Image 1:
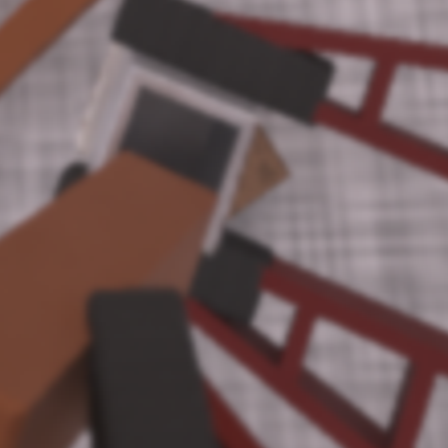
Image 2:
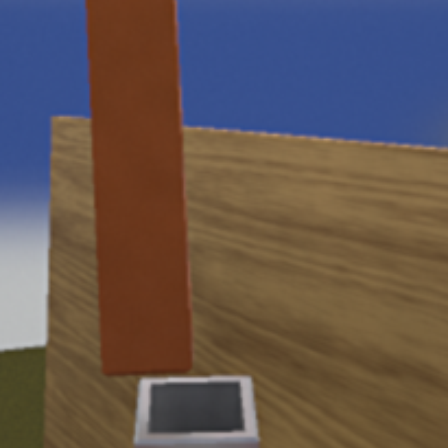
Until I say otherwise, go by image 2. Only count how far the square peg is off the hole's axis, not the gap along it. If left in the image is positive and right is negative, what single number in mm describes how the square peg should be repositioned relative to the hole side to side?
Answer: -5.5 mm
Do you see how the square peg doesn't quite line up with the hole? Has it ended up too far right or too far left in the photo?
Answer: It's ended up too far left.
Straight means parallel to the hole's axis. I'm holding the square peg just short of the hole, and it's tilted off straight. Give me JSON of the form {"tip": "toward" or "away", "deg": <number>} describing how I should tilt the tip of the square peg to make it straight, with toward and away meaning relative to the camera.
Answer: {"tip": "away", "deg": 10}
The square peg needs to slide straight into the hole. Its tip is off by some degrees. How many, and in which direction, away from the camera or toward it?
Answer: 10 degrees, toward the camera.
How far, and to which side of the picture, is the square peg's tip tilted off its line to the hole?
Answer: 2° to the right
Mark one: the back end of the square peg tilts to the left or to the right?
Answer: left
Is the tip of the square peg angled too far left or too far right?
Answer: Too far right
